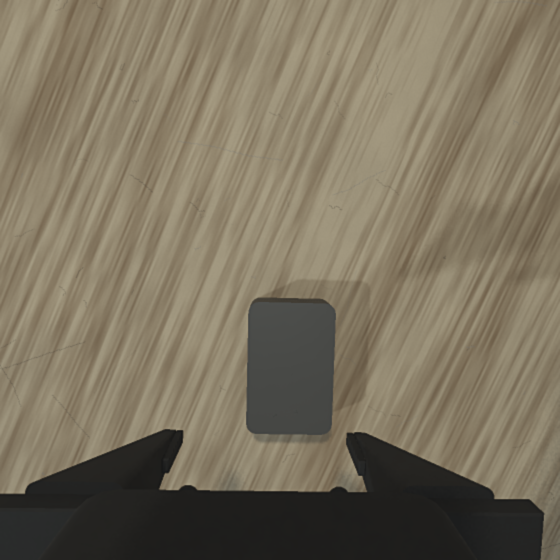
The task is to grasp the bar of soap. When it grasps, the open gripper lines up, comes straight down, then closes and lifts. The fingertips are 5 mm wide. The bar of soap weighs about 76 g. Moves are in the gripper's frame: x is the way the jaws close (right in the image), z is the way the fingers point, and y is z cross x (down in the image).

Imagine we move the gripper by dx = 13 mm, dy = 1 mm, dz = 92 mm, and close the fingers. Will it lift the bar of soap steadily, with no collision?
Yes.
